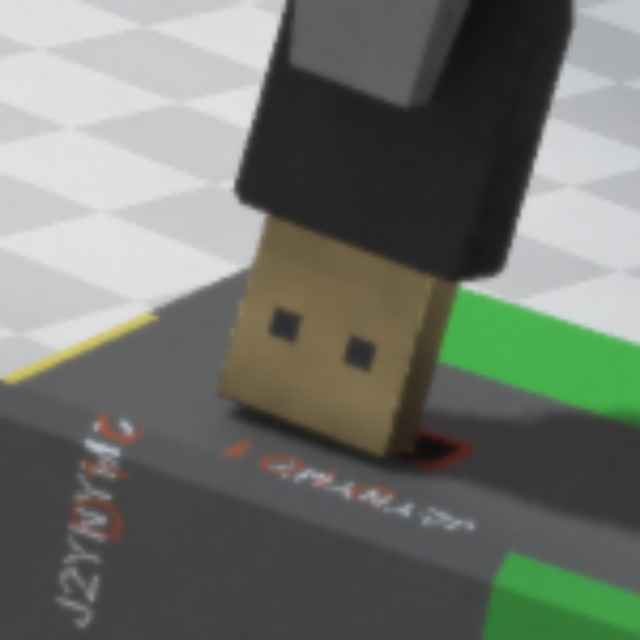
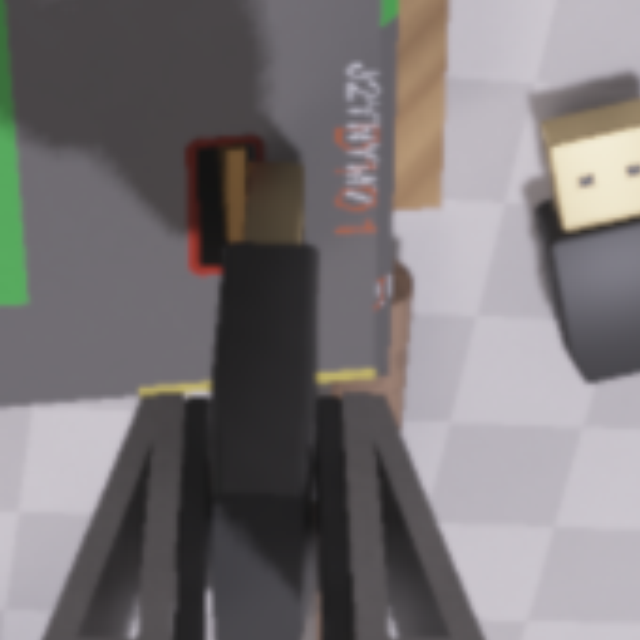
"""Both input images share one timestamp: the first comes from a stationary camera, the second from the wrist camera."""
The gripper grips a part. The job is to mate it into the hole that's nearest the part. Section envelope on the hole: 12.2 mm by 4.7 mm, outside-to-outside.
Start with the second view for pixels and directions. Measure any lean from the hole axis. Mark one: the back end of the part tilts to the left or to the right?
left
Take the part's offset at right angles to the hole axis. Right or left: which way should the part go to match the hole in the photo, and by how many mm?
Left, 3.7 mm
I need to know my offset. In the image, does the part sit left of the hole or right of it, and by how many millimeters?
Right of it, 3.7 mm
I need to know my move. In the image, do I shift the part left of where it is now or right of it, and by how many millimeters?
Left of it, 3.7 mm
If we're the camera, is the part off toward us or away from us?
away from us
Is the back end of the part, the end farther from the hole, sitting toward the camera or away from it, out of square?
Toward the camera
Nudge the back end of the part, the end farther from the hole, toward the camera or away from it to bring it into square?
Away from it
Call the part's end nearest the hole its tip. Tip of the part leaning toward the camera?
No
